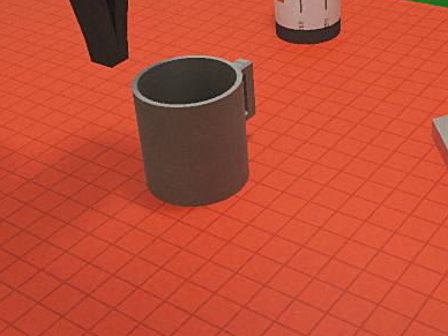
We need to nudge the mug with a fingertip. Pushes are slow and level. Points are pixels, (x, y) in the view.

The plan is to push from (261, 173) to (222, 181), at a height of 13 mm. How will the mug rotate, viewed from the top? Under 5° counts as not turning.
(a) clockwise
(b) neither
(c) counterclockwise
a
